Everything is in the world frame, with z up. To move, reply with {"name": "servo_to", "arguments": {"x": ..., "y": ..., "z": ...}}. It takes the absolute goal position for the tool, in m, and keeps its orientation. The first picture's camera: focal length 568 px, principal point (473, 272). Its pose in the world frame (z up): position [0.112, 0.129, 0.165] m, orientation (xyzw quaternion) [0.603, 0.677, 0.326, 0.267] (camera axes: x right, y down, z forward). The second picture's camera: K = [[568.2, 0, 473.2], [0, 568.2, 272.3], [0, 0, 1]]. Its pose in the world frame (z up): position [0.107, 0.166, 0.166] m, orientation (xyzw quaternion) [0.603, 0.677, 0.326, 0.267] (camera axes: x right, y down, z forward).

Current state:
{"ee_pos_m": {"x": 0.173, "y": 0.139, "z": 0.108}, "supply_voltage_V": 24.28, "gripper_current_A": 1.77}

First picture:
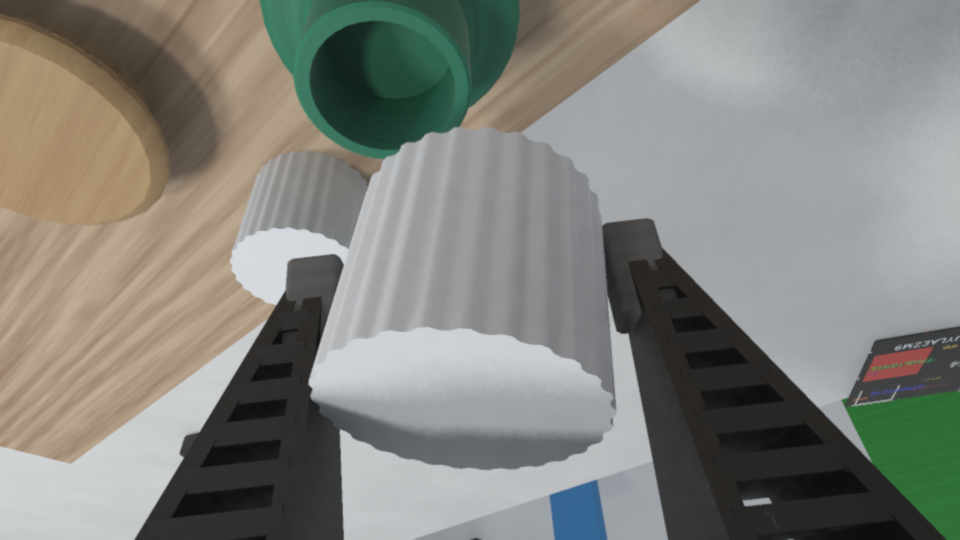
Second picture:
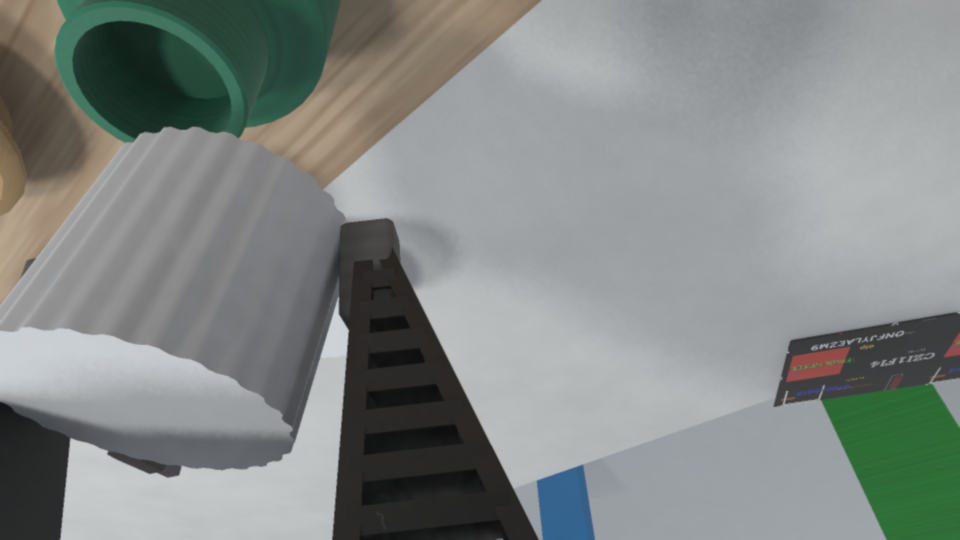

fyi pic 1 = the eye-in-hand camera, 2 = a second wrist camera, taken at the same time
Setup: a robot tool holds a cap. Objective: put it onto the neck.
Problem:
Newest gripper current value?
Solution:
1.77 A
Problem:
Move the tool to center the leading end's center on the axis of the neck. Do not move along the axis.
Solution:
{"name": "servo_to", "arguments": {"x": 0.166, "y": 0.123, "z": 0.108}}
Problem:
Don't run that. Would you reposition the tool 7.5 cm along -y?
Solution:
{"name": "servo_to", "arguments": {"x": 0.173, "y": 0.064, "z": 0.108}}
